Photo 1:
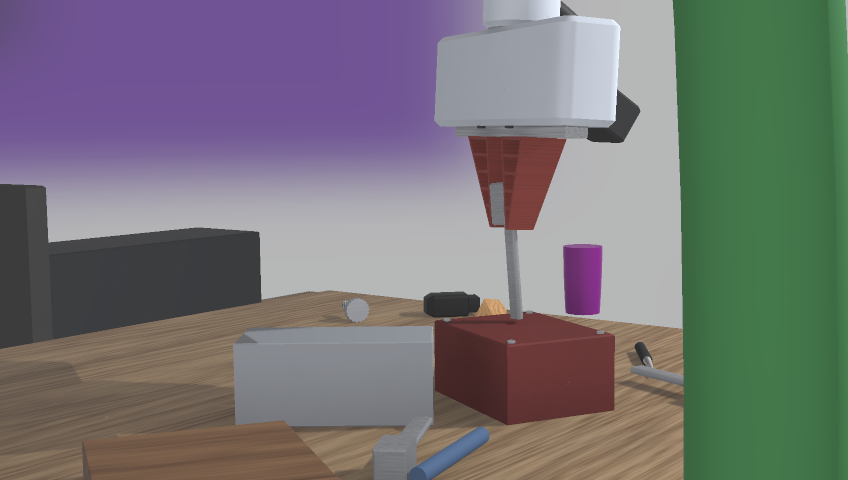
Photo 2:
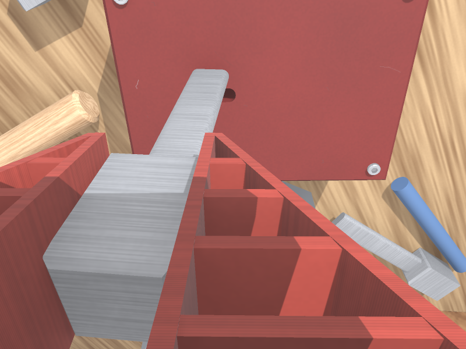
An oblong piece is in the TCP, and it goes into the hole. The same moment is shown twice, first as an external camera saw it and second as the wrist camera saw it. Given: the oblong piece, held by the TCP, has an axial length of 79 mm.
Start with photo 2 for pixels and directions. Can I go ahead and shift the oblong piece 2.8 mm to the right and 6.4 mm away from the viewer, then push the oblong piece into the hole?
No. Tilt the oblong piece's back end 4.5° to the right and 2.5° toward the viewer, pivoting on its tip. Then make that move, and guide it straight in.
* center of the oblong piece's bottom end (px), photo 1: [516, 318]
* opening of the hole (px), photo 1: [507, 323]
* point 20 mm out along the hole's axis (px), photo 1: [507, 288]
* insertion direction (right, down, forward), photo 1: [0.01, 0.99, 0.10]
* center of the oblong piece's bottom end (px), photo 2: [210, 75]
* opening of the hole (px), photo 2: [216, 95]
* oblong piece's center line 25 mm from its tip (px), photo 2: [194, 114]
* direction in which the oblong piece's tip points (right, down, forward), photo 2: [0.10, -0.57, 0.81]
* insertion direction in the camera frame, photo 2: [0.01, -0.55, 0.83]
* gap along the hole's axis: 1.8 mm
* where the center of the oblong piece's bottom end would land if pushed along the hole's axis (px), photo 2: [210, 73]
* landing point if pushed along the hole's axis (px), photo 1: [516, 321]
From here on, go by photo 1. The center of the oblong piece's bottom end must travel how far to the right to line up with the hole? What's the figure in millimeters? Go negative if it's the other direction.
-5.2
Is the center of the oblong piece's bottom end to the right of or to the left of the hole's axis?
right
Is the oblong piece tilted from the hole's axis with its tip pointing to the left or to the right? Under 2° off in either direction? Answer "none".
right
